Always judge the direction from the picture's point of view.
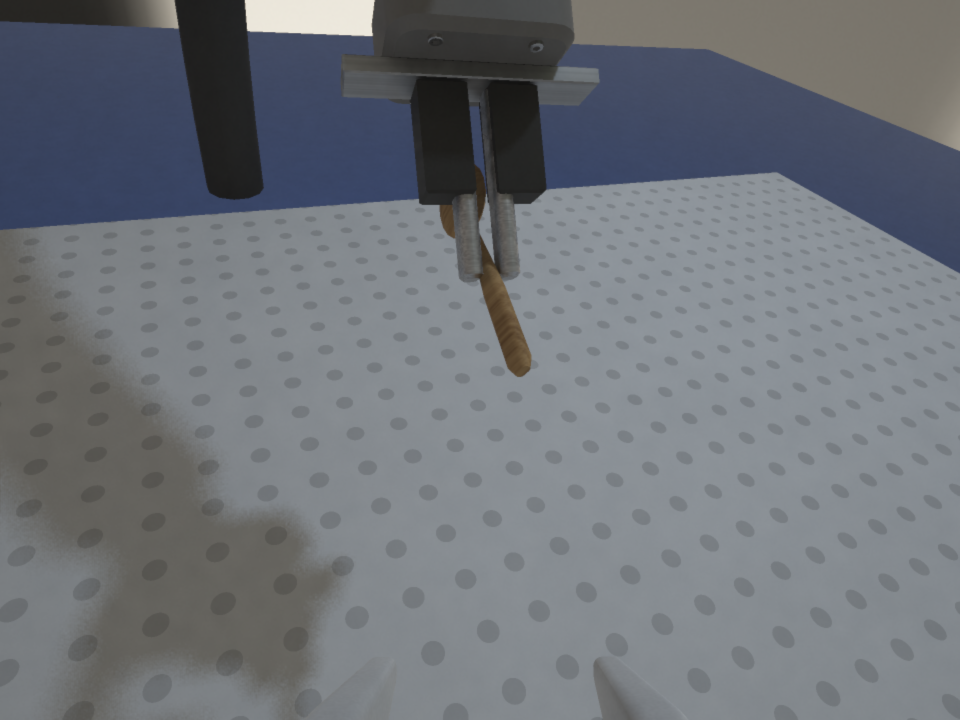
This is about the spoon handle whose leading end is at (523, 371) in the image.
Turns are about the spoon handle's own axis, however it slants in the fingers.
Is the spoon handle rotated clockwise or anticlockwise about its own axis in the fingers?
Clockwise
